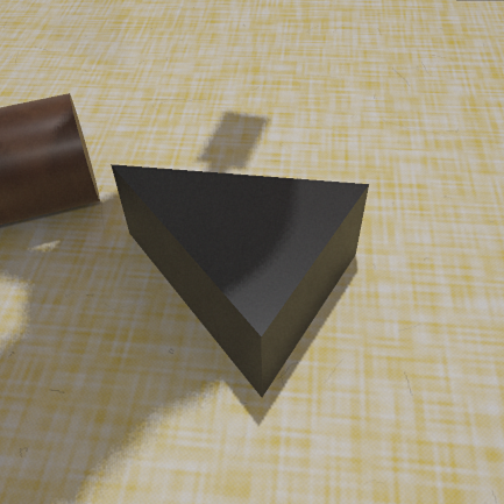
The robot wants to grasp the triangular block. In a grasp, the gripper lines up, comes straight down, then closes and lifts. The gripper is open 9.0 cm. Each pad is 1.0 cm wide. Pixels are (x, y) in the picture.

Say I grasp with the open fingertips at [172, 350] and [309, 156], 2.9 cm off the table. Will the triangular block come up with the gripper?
Yes.
